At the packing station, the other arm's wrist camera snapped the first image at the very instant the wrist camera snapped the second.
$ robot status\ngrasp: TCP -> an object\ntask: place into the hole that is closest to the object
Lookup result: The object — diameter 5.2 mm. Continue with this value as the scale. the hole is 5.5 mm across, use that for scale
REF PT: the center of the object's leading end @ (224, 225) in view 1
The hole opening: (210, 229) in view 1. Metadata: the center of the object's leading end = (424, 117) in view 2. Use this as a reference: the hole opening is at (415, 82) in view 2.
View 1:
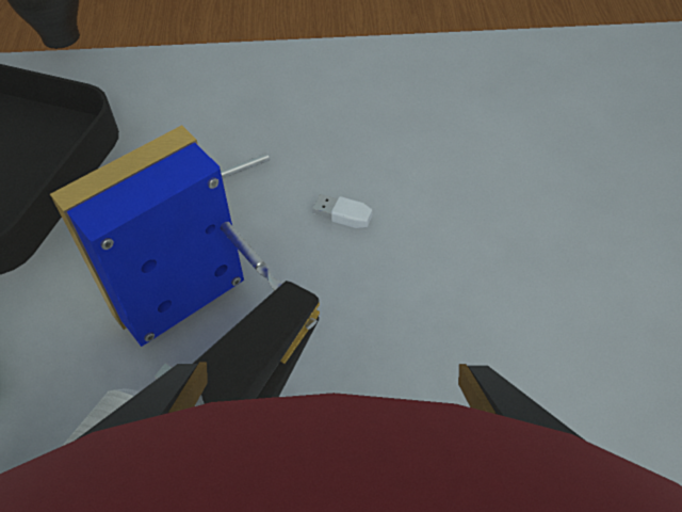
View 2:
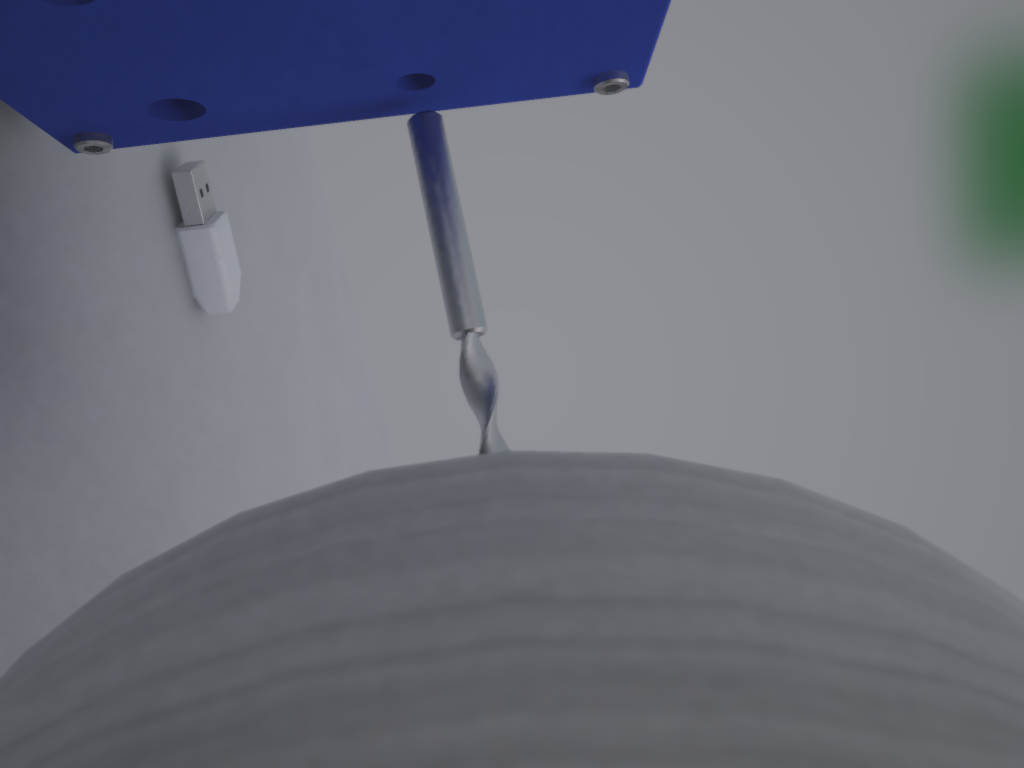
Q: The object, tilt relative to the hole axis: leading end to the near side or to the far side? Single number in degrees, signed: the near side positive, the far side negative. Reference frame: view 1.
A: -6.0
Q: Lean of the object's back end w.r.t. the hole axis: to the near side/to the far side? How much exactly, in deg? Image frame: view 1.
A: 6.0° to the near side
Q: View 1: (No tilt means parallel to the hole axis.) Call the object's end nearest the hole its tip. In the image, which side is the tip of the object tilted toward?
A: Right
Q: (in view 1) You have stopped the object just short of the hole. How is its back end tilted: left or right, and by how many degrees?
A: Left, 1.8°
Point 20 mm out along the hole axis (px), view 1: (234, 255)
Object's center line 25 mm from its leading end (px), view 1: (252, 256)
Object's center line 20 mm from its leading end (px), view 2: (451, 249)
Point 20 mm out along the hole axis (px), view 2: (431, 224)
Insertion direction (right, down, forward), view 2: [-0.12, -0.99, 0.10]
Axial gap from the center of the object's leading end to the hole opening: 2.7 mm
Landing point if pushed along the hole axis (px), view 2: (422, 99)
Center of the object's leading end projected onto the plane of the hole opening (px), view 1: (221, 222)
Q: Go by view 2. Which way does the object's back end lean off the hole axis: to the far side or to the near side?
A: Near side
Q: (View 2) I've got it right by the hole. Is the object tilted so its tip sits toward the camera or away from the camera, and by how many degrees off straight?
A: Tip away from the camera, 3.9°
